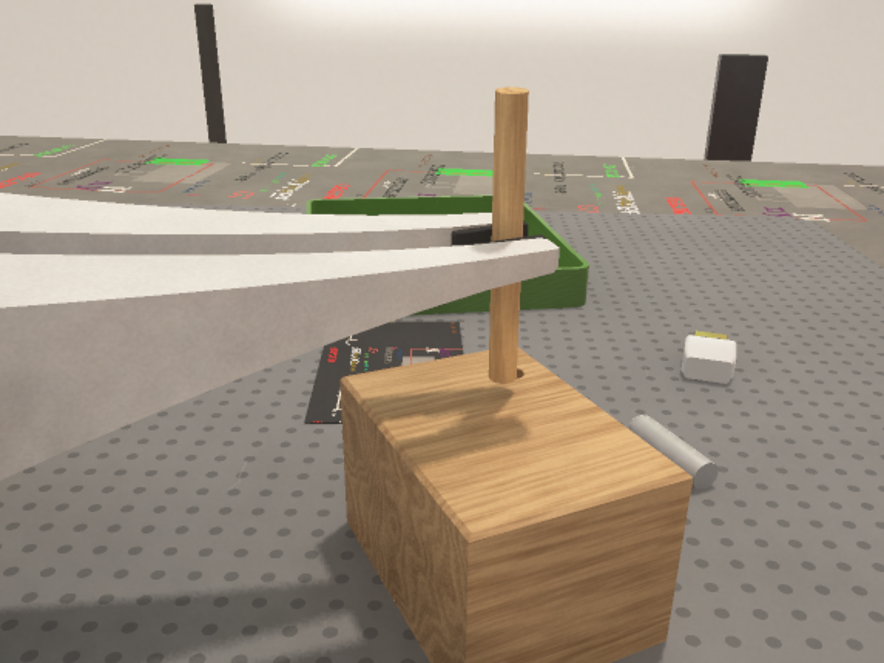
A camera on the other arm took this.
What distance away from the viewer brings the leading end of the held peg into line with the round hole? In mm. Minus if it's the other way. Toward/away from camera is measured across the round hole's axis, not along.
+10

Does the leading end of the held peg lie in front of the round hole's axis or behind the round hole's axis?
in front

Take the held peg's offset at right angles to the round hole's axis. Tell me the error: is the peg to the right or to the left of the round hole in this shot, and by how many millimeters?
To the left, 2 millimeters

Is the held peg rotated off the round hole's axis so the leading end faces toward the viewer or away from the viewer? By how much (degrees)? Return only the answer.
away, 5.1°

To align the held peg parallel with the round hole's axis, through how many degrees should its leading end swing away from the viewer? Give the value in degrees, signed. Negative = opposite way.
-5.1

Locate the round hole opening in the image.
(510, 372)

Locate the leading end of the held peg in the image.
(502, 376)

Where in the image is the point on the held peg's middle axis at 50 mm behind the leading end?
(509, 161)

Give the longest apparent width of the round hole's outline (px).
28 px

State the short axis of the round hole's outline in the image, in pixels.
12 px

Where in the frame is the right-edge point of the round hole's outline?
(524, 373)

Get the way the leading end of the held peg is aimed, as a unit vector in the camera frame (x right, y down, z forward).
[0.00, 0.87, 0.49]

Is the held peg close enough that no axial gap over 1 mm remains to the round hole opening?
no

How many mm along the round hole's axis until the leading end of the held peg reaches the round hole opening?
4 mm

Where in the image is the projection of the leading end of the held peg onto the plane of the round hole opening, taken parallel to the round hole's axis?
(501, 391)

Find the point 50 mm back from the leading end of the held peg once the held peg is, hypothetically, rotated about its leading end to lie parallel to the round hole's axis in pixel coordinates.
(512, 156)
